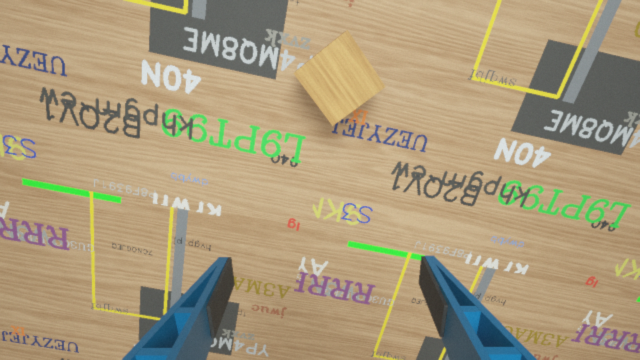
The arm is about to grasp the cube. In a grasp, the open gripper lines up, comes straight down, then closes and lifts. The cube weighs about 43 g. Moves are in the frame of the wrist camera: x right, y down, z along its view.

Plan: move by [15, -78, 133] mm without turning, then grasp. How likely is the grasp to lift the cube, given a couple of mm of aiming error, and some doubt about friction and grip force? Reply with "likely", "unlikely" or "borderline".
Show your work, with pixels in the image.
Open fingertips: [300, 112] and [387, 111]
Their height above the table: 20 mm
Way in: clear.
The fingers overlap it by 22 mm from their tips.
They meet a corner or a slope.
That's too steep for friction to hold.
Answer: unlikely

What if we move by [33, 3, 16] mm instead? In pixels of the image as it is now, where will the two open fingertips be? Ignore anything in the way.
[329, 267] and [494, 266]

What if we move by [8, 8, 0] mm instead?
[256, 293] and [442, 292]

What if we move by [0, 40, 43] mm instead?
[256, 335] and [392, 334]

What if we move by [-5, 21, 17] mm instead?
[230, 313] and [392, 313]

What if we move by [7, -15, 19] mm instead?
[264, 219] and [425, 218]

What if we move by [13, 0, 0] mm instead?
[272, 270] and [458, 269]

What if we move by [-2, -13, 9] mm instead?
[232, 228] and [405, 227]

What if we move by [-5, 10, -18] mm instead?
[199, 322] and [418, 321]
